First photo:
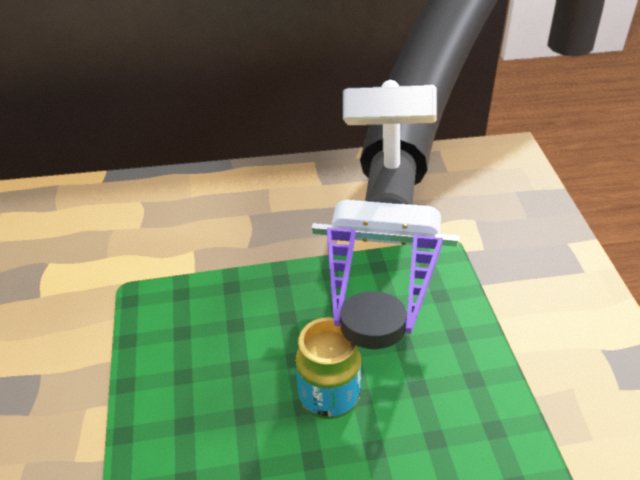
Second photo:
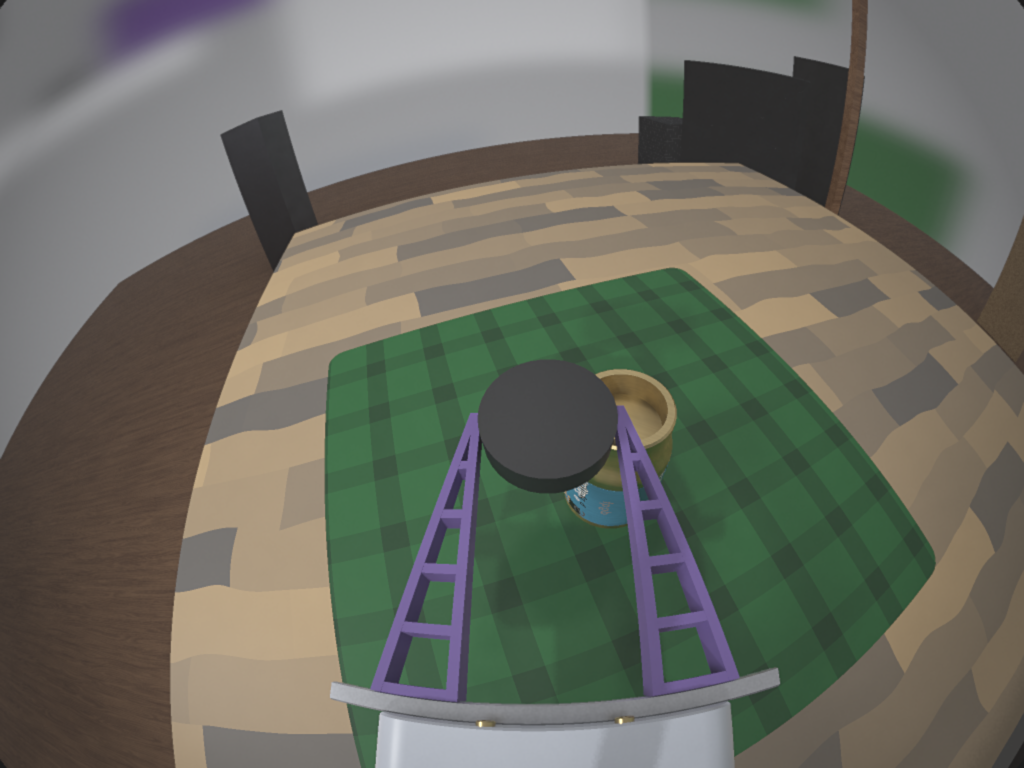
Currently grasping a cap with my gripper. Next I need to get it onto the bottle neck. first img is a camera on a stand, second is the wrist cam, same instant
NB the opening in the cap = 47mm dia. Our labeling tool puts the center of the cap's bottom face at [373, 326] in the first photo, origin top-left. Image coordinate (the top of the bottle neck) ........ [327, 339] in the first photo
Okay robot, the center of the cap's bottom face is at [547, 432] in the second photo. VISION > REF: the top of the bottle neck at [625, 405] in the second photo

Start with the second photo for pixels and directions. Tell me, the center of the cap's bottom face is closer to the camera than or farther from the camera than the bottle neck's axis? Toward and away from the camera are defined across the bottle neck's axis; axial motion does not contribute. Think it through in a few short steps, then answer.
The second photo: bottom at [547, 432], bottle neck at [625, 405]
The first photo: bottom at [373, 326], bottle neck at [327, 339]
Let g be the gap along the axis, d the offset away from the second photo's camera, and s the offset to the right in the second photo
s ≈ -30.4 mm
In the second photo it looks -15.6 mm out along the axis: 0.66 g + 0.74 d + 0.1 s = -15.6
In the first photo it looks 9.0 mm out along the axis: 0.63 g - 0.74 d + 0.25 s = 9.0
Solving: g = 3.1 mm, d = -19.8 mm
Final answer: Closer
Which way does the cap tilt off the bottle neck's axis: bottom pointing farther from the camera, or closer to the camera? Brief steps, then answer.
If it were straight, the cap would be seen about 37° from end-on
It's seen about 30° from end-on
Its top leans 37 - 30 = 7° closer to the camera, so its bottom points farther from the camera
Final answer: Farther
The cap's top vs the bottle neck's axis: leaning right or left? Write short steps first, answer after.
Bottom at [547, 432]
10 mm back along its center line: [547, 419]
If it were straight, that would be at [547, 416]
The difference has a component of 1.2 px right
At about 2.71 px/mm, that's 1.2 / 2.71 = 0.4 mm
Its top leans asin(0.4 / 10) = 2° that way, so its bottom points left
Final answer: Right
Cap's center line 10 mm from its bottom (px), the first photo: [373, 316]
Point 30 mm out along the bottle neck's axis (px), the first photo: [327, 313]
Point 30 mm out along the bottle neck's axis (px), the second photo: [633, 351]
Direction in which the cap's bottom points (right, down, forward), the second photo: [0.08, 0.60, 0.80]
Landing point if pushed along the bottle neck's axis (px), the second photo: [548, 438]
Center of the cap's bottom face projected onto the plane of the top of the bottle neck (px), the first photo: [373, 329]
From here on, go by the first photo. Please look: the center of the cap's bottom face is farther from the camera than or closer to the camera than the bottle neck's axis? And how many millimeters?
10.7 mm farther
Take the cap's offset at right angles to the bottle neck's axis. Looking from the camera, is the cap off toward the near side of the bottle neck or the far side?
Far side
